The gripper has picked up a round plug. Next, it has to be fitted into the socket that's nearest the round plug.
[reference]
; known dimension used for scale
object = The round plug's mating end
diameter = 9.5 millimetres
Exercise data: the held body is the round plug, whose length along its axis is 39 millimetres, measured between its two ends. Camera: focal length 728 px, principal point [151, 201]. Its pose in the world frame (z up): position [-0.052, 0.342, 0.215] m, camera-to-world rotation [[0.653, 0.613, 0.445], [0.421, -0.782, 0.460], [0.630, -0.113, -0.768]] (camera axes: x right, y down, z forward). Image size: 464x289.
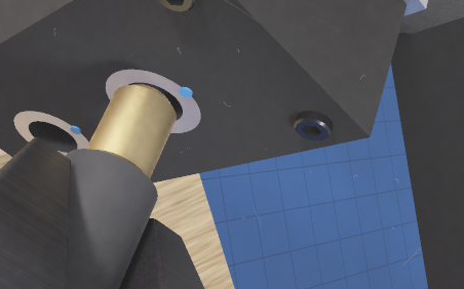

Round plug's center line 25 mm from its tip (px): [77, 250]
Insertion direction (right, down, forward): [0.35, -0.85, 0.41]
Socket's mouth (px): [152, 102]

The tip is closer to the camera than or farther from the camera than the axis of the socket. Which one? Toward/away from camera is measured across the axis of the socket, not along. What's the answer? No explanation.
Closer

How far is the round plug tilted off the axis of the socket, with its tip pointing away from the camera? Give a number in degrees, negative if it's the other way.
+2
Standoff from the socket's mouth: 4 mm
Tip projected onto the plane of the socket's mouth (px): [159, 75]
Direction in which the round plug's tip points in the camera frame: [0.36, -0.82, 0.44]

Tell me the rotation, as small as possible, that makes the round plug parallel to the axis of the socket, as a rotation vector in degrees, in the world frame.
[1, 0, 2]
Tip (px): [148, 100]
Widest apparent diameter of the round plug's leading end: 47 px
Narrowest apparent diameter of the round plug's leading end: 26 px
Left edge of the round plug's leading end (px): [127, 90]

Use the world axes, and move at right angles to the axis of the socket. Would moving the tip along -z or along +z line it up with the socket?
-z
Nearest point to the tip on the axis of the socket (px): [142, 125]
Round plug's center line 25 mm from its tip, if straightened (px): [80, 254]

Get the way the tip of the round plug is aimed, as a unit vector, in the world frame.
[-0.07, 1.00, -0.02]

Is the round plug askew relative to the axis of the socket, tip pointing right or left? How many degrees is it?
Right, 1°
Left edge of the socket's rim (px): [123, 89]

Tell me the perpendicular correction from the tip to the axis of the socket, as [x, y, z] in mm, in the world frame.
[4.3, 0.5, -6.2]
